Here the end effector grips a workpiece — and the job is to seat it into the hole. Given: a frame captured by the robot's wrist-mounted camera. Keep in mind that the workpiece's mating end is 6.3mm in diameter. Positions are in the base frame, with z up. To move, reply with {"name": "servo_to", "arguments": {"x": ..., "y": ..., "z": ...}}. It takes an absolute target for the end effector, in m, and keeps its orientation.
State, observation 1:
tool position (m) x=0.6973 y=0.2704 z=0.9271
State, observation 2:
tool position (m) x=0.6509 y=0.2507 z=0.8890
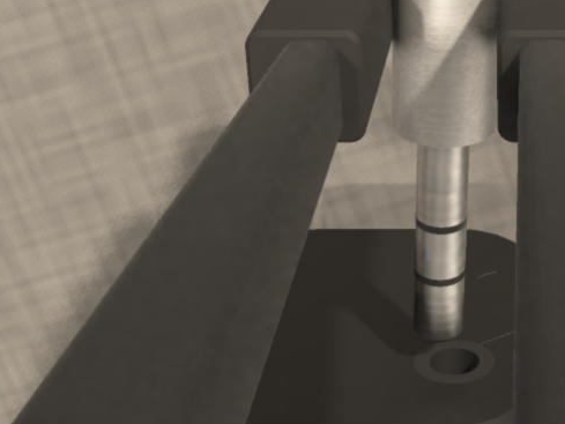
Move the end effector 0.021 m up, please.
{"name": "servo_to", "arguments": {"x": 0.6509, "y": 0.2507, "z": 0.9100}}
